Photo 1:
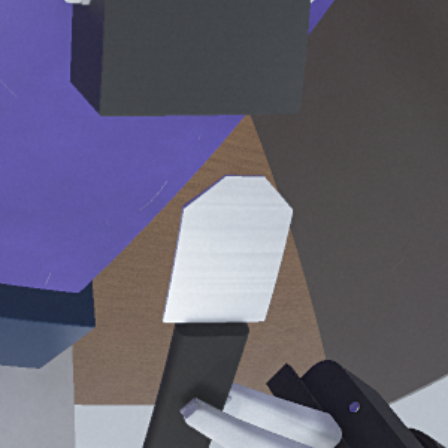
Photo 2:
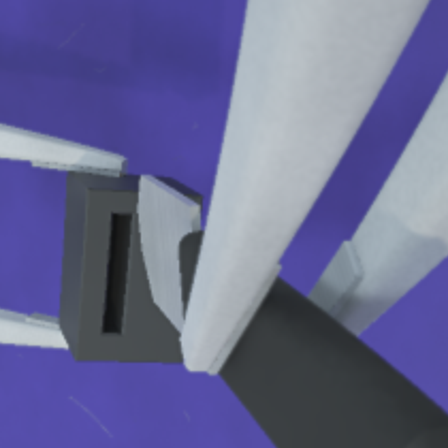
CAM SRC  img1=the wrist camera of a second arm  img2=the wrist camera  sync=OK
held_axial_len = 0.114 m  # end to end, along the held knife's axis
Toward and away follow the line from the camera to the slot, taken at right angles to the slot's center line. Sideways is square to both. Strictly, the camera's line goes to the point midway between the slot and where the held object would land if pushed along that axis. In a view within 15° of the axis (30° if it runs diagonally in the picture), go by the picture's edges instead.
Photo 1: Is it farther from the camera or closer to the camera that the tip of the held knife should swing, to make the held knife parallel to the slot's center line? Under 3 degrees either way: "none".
none

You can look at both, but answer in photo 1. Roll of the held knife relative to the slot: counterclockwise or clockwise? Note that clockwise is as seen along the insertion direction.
counterclockwise

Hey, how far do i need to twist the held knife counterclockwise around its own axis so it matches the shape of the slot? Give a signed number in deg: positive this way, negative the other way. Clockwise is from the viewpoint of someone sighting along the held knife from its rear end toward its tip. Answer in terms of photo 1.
-11

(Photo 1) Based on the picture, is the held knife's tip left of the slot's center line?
no

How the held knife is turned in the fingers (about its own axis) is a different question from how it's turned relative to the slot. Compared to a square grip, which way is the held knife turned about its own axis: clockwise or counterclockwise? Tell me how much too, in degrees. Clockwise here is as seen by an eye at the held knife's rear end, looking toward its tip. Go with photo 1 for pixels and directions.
11 degrees counterclockwise

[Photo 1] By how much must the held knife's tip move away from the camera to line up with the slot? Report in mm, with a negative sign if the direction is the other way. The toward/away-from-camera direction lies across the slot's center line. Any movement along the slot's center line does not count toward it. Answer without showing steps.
-7.3

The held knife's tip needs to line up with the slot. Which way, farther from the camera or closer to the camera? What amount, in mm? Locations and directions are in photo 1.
7.3 mm closer
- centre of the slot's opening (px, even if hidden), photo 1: [193, 104]
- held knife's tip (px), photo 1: [245, 175]
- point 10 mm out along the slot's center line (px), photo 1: [188, 150]
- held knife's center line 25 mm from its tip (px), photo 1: [226, 272]
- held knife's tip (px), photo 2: [141, 230]
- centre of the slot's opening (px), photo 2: [118, 275]
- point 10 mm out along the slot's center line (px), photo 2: [128, 287]
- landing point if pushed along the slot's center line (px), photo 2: [123, 214]
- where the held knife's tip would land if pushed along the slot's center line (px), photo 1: [255, 103]
